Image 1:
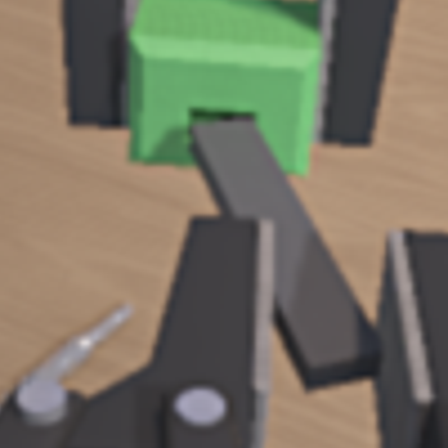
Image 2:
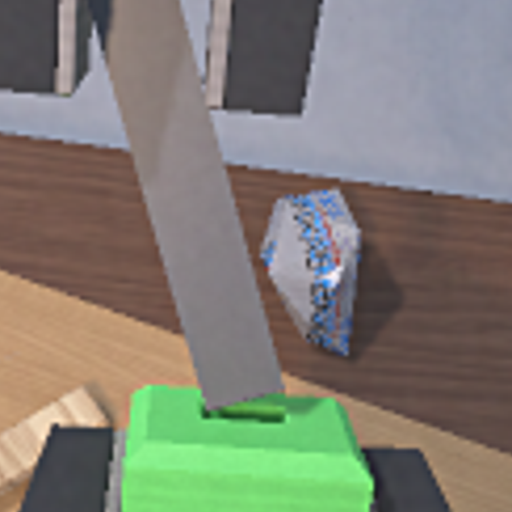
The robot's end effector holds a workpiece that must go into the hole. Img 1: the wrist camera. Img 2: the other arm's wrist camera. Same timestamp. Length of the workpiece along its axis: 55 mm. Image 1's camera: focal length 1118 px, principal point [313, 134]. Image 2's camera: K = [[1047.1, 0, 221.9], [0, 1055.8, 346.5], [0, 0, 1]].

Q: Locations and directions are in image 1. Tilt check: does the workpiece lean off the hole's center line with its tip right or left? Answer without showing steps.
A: left
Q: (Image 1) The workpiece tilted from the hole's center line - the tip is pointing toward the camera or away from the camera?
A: toward
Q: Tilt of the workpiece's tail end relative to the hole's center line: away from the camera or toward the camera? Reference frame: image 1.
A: away
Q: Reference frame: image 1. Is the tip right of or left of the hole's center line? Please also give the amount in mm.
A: 0 mm
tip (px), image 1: [220, 133]
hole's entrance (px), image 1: [221, 126]
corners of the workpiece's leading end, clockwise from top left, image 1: [189, 123], [252, 116], [250, 142], [188, 149]
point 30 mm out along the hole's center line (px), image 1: [209, 227]
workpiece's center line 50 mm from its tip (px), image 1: [333, 348]
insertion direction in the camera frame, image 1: [-0.02, -0.48, 0.88]
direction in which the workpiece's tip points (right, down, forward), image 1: [-0.35, -0.56, 0.75]
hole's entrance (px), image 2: [244, 411]
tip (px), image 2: [245, 396]
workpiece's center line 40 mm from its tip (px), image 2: [160, 94]
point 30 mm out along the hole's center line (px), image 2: [267, 186]
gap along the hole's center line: 2 mm
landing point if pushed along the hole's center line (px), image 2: [243, 411]
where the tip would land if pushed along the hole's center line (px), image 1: [221, 126]
